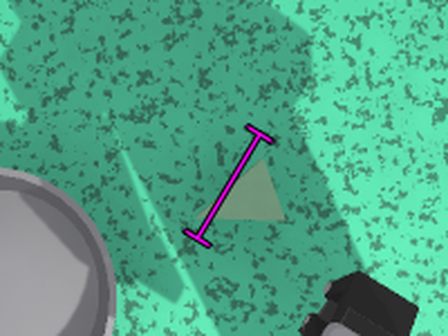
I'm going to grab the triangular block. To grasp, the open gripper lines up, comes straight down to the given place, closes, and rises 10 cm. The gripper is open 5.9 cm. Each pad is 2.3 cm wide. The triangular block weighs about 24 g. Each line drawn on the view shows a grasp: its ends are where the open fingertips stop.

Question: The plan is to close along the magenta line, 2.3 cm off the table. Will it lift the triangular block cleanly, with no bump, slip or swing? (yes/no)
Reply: yes
